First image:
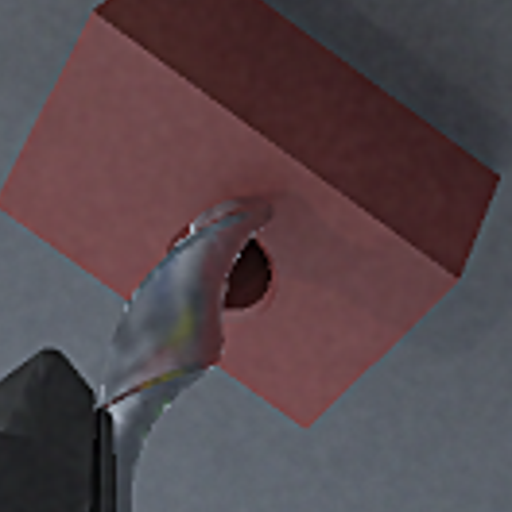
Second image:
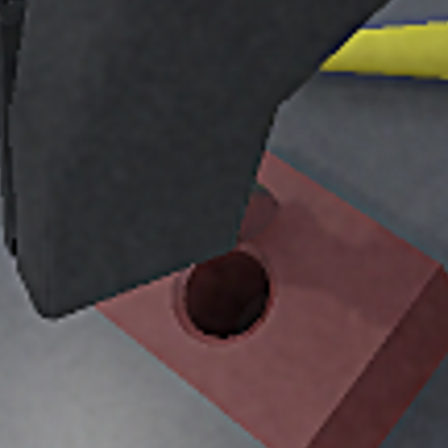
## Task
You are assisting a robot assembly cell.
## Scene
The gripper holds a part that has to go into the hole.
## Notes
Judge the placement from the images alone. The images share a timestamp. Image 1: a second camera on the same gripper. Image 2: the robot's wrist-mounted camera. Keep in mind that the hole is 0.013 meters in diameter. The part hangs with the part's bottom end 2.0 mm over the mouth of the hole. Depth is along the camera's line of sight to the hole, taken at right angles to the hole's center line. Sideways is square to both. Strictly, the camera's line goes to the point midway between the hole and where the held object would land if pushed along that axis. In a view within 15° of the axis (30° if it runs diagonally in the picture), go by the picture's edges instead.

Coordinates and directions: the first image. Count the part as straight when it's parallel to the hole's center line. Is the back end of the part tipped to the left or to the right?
right
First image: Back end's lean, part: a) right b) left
a
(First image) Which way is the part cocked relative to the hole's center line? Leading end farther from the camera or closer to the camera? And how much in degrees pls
Closer, 5°
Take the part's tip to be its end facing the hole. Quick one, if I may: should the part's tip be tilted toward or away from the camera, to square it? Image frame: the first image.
Away
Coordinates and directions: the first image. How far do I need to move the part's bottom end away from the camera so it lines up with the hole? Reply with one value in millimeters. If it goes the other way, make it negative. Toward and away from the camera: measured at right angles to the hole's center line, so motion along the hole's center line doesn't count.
+9.2
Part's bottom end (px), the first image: (231, 220)
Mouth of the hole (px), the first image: (220, 273)
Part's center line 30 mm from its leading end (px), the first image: (148, 379)
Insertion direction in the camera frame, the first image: [0.42, -0.63, 0.65]
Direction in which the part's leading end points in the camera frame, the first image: [0.38, -0.72, 0.58]
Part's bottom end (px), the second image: (240, 223)
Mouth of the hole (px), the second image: (222, 290)
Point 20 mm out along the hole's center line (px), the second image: (168, 249)
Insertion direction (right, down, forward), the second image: [0.40, 0.29, 0.87]
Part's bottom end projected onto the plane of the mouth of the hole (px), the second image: (245, 227)
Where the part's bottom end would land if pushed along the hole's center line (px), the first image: (236, 213)
